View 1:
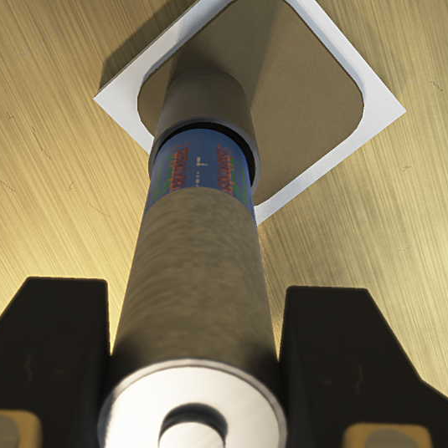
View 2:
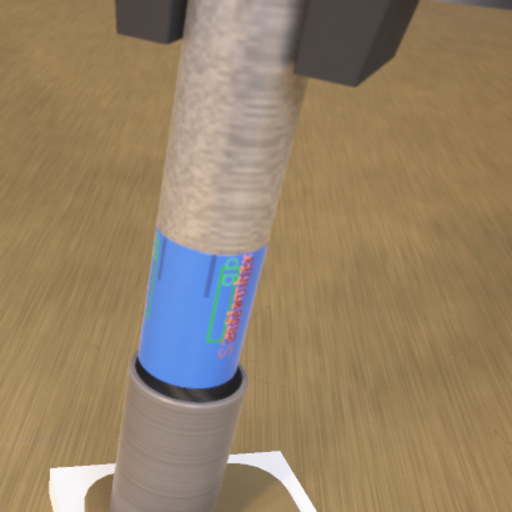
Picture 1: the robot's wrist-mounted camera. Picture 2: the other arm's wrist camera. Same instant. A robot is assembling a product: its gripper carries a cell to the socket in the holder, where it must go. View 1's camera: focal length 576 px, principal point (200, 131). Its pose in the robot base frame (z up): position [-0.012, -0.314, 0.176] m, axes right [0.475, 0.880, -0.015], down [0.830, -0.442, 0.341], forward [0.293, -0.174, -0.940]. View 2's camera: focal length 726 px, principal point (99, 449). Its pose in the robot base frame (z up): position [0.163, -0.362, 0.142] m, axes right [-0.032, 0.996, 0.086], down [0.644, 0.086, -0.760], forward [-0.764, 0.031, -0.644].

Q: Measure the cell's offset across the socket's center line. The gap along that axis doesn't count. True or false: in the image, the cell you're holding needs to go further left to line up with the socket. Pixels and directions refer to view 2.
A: False
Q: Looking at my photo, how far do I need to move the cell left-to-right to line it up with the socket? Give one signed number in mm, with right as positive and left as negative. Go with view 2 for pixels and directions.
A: +0.7 mm
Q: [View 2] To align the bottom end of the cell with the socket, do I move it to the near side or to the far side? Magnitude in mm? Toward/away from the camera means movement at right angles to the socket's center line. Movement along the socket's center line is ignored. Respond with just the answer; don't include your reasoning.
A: 0.5 mm to the near side
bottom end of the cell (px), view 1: (200, 172)
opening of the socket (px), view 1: (204, 170)
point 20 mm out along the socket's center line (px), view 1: (203, 211)
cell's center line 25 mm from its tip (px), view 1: (198, 228)
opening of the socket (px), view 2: (188, 370)
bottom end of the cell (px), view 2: (187, 360)
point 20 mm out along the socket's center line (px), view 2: (205, 285)
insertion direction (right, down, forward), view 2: [-0.09, 0.76, 0.64]
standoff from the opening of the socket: 1.9 mm
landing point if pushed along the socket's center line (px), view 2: (185, 368)
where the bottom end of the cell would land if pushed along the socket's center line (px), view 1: (200, 168)
